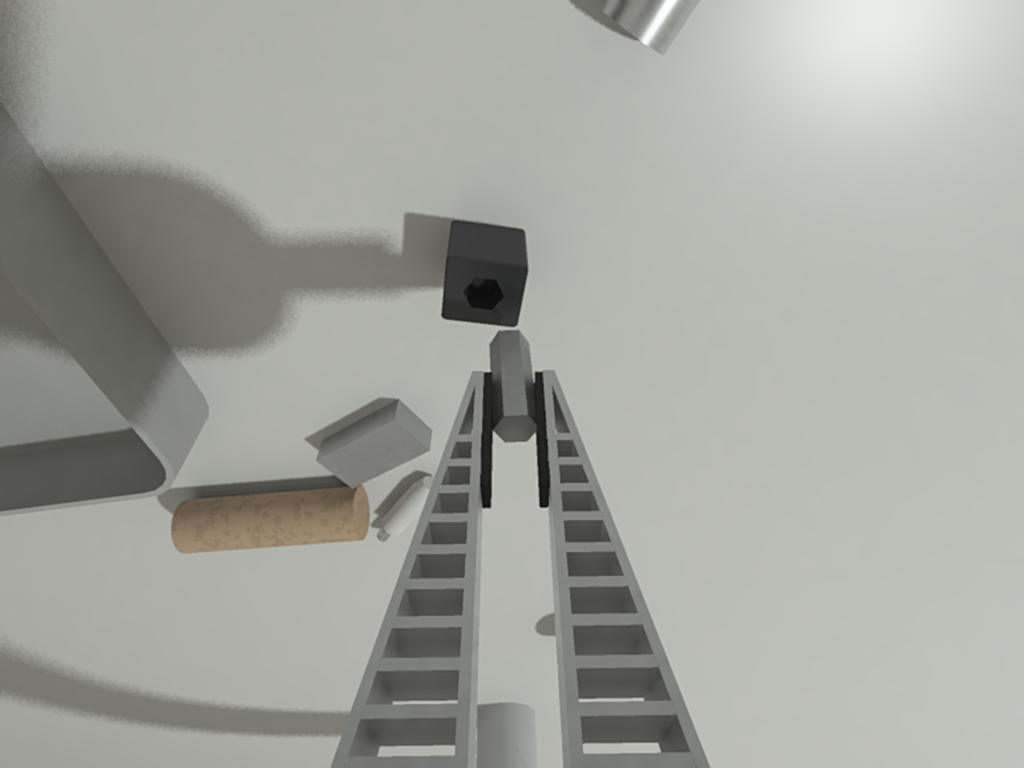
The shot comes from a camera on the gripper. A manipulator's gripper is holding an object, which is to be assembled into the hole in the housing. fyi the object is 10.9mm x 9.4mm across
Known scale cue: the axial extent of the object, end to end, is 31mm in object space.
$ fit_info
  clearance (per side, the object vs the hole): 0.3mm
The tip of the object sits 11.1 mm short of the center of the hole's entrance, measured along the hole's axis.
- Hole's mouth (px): [483, 294]
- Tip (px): [509, 343]
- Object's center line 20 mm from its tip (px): [513, 395]
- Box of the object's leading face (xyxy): [490, 329, 527, 356]
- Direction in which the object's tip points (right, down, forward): [-0.06, -0.69, 0.72]
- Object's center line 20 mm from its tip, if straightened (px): [510, 392]
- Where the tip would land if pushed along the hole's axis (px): [508, 320]
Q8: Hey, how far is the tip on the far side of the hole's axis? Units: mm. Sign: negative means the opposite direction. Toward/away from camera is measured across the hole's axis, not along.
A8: 8.8
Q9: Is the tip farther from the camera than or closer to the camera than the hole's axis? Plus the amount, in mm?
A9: 8.8 mm farther
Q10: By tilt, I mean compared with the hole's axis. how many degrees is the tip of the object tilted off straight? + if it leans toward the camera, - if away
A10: +3.1°
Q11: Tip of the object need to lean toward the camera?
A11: No
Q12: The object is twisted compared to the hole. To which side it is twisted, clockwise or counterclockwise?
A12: Counterclockwise
